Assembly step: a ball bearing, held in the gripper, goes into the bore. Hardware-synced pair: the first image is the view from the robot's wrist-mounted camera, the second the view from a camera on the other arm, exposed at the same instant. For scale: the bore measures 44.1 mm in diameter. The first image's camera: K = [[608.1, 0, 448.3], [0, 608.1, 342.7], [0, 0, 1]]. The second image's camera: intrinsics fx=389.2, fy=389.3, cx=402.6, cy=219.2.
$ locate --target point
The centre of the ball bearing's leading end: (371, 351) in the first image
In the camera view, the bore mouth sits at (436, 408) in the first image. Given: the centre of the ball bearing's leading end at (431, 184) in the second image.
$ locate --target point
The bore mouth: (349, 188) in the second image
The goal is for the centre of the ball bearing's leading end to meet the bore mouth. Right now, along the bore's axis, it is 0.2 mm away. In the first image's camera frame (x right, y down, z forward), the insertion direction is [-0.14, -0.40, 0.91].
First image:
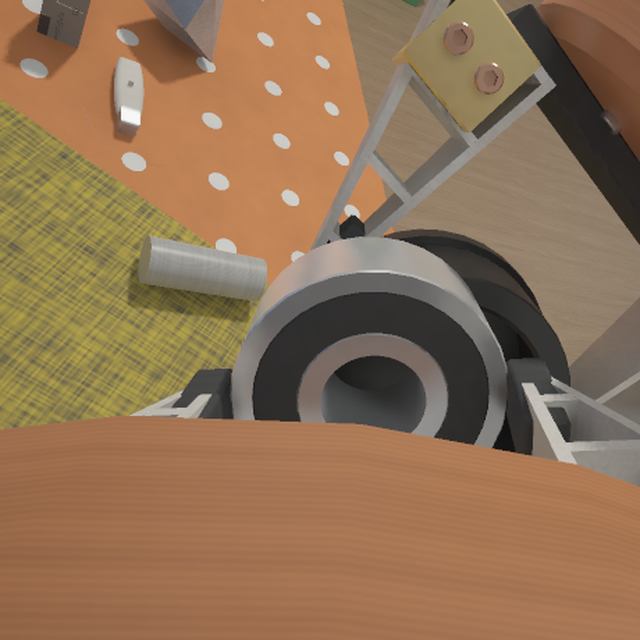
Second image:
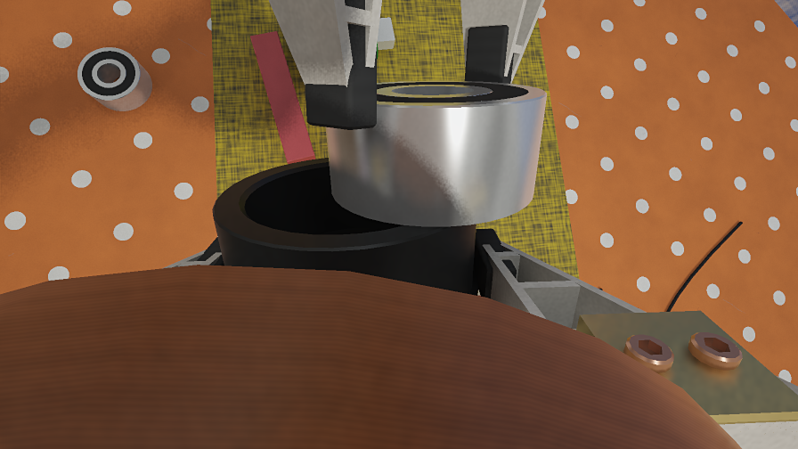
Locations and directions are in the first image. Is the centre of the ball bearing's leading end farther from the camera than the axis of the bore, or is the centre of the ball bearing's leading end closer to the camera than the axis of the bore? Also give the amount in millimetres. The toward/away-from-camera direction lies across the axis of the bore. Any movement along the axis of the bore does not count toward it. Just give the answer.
14.5 mm closer
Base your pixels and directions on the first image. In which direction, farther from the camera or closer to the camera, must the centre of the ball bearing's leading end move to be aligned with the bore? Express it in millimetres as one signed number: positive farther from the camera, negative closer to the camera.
14.5
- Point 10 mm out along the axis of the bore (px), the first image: (442, 434)
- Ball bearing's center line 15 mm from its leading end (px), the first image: (373, 388)
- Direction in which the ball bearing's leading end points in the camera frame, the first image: [-0.14, -0.40, 0.91]
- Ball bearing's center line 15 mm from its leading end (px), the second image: (432, 116)
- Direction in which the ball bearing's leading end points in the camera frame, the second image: [0.01, 0.91, 0.41]
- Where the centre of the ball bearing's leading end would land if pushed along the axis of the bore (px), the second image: (431, 185)
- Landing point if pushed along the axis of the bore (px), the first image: (371, 350)
